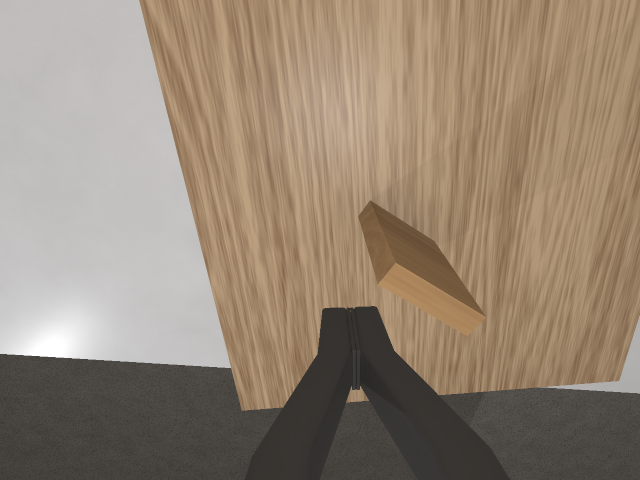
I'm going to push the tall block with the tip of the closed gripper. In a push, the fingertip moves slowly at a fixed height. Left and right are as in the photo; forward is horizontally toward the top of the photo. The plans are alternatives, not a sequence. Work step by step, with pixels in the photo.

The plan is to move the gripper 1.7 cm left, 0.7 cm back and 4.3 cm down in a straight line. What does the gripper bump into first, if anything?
Path of the gripper's tip: (349, 325) to (308, 284)
Height above the table: 15.4 cm to 11.1 cm
Nothing is in the way.
Answer: Nothing

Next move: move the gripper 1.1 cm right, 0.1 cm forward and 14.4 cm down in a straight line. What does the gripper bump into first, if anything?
Path of the gripper's tip: (349, 325) to (348, 203)
Height above the table: 15.4 cm to 1.0 cm
After 8.6 cm, a finger hits the tall block at (385, 275).
Answer: The tall block
